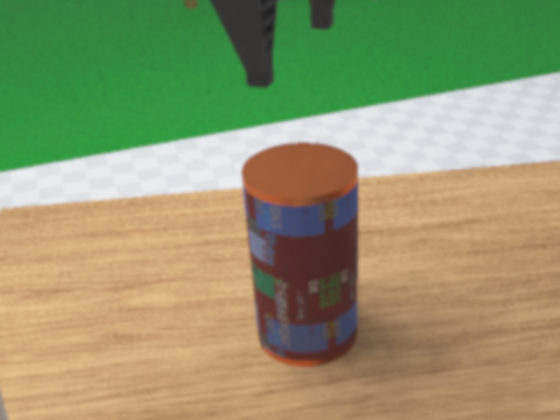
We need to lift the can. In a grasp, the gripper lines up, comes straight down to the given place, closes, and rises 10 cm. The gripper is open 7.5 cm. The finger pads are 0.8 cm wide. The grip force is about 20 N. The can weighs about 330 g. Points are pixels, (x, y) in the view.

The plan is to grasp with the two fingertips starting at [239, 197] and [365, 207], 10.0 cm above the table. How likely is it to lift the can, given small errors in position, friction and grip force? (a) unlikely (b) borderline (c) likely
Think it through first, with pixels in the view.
Way in: clear.
The fingers overlap it by 2.2 cm from their tips.
Width at the pads: 6.5 cm
Once gripped, the pads press on it head-on.
Weight: about 330 g
Center of mass: [304, 257], 0.1 cm horizontally from the middle of where it's gripped
The pads can hold that.
Answer: c
